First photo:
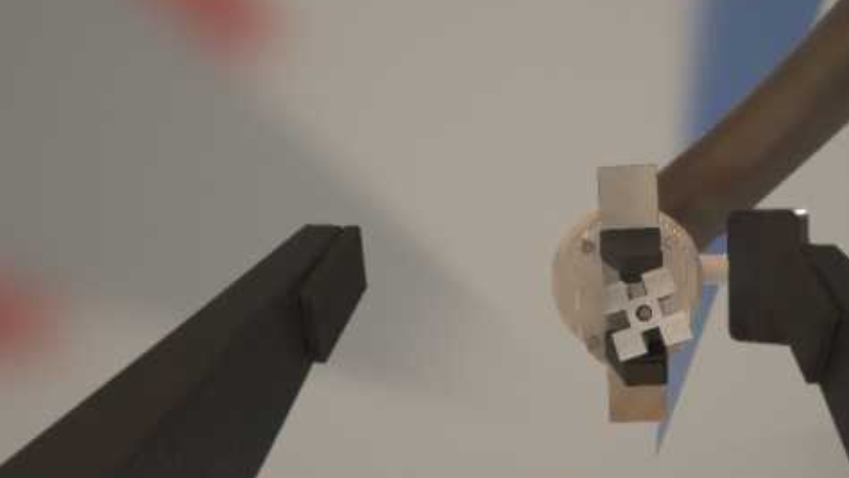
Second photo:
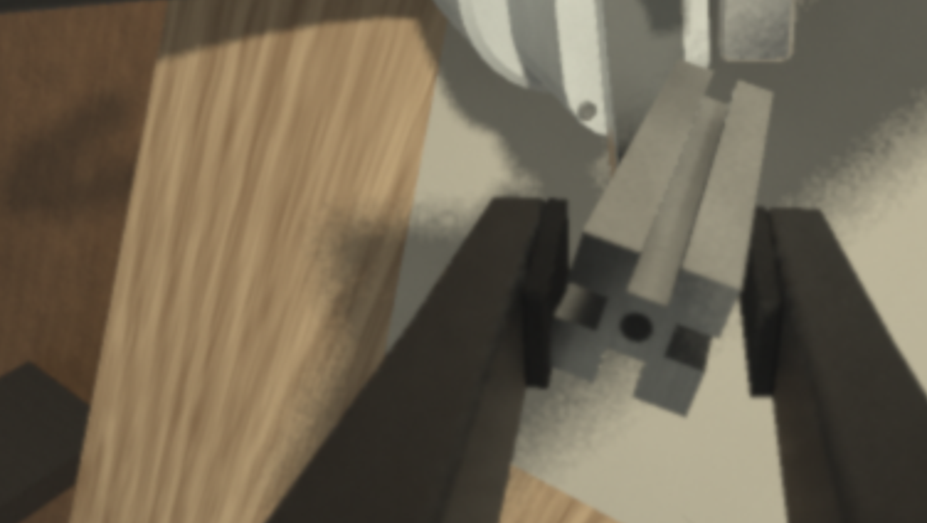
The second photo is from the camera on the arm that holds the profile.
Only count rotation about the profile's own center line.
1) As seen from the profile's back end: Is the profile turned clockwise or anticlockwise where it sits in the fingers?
Clockwise
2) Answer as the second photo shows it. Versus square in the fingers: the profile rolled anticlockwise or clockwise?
Clockwise
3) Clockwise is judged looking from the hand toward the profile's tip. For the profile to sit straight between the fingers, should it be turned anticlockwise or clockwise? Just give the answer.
Anticlockwise
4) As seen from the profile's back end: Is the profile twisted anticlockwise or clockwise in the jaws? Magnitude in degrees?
16° clockwise
